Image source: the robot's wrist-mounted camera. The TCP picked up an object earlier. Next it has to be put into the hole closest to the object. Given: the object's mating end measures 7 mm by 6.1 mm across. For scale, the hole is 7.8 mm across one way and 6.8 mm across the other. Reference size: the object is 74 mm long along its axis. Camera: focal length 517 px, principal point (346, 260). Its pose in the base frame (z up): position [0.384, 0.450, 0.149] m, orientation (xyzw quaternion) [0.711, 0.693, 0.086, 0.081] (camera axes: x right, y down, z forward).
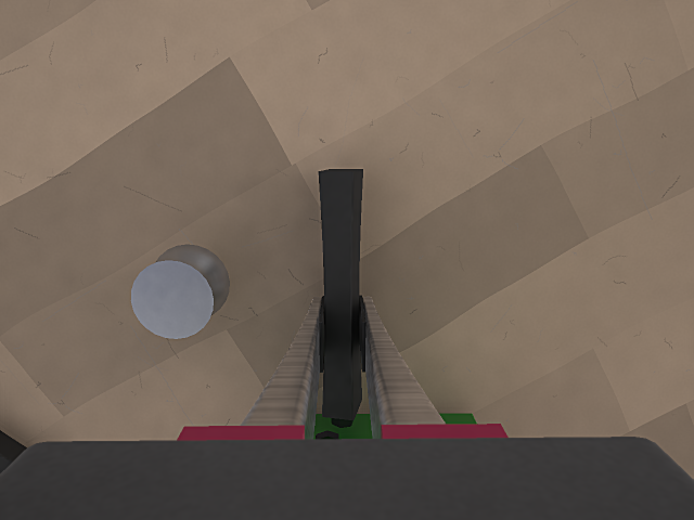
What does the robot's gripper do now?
Twist the object 13° anticlockwise, as seen from its back end. Shift the object 5 mm to the left and 5 mm nearer to the camera. Then slide it straight in.
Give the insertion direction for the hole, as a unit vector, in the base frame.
[1.00, -0.02, 0.00]
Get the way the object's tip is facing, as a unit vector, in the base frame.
[1.00, -0.02, 0.01]
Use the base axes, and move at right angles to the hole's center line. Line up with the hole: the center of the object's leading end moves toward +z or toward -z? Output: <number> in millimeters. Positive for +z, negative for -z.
5
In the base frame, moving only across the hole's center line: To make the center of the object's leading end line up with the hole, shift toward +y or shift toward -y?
-y
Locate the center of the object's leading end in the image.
(342, 422)
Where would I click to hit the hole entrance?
(327, 437)
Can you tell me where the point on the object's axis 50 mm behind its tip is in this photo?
(342, 258)
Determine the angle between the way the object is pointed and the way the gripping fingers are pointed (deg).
90°
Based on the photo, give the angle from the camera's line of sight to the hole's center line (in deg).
57°
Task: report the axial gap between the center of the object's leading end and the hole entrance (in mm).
2 mm
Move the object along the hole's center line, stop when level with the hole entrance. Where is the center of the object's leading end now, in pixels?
(342, 428)
